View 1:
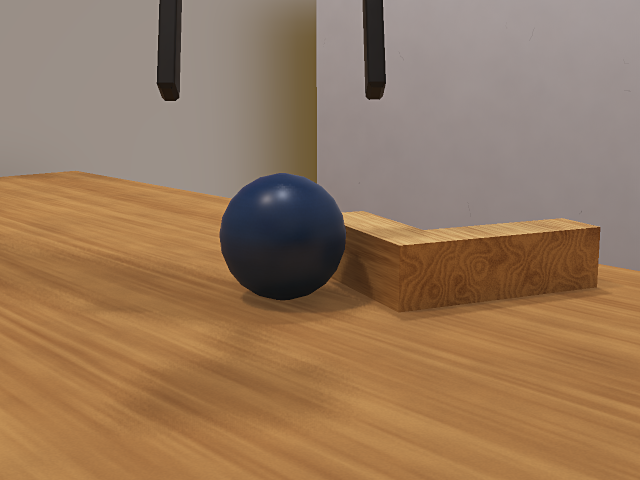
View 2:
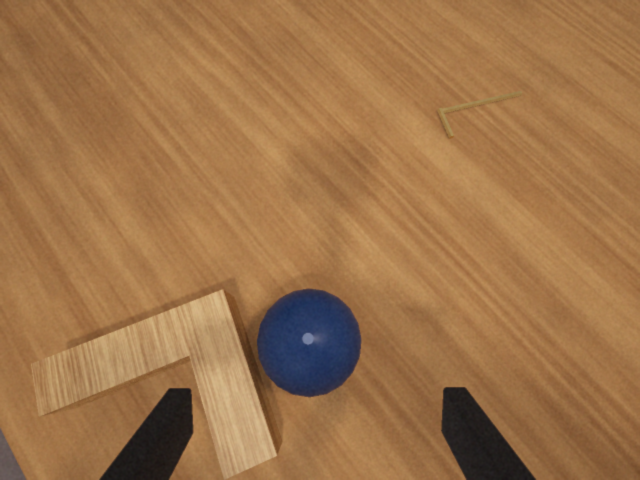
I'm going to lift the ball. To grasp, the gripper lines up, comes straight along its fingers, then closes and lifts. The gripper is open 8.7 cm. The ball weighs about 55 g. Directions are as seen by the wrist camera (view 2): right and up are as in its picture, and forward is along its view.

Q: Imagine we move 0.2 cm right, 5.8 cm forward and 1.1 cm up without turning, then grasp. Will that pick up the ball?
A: Yes.
